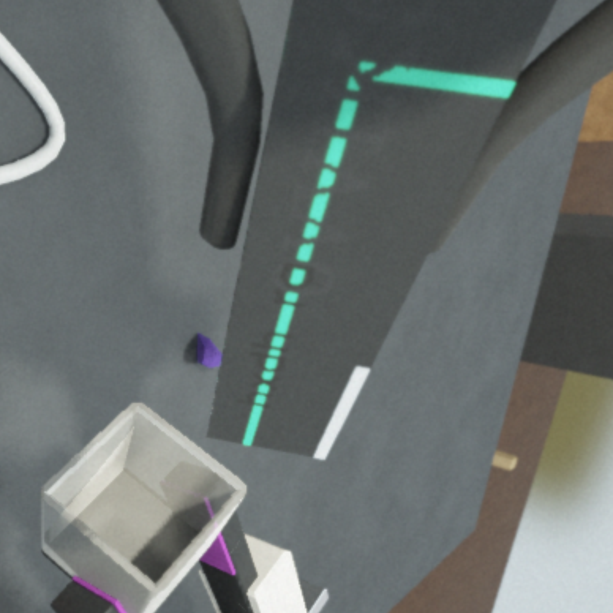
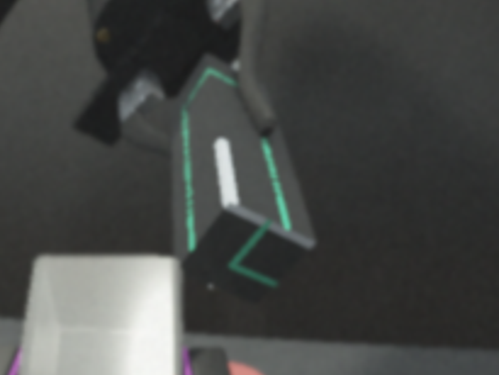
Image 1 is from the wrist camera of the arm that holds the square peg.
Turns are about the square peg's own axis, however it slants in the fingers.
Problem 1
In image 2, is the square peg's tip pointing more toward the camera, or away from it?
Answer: Toward
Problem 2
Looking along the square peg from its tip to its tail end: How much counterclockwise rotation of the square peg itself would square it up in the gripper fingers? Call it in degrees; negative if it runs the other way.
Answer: -11
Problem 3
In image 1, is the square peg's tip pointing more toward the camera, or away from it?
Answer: Away
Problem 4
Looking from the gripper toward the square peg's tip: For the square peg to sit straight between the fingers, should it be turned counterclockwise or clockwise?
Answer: Counterclockwise
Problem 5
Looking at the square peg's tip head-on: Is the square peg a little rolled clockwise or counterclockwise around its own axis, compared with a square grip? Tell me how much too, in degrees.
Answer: Counterclockwise, 11°
